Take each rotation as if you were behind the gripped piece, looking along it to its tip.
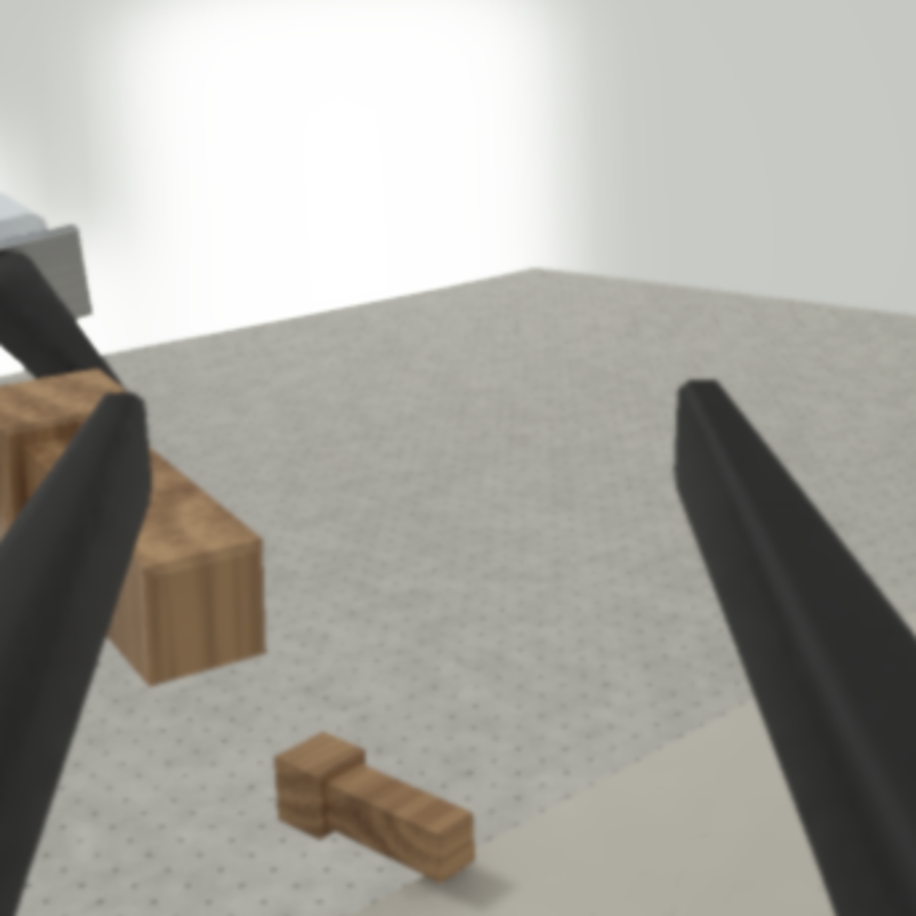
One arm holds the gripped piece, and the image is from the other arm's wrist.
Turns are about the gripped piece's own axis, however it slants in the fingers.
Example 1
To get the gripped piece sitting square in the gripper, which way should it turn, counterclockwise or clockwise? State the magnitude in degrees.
clockwise, 7°
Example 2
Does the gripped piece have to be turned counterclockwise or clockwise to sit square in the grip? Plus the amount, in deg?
clockwise, 7°
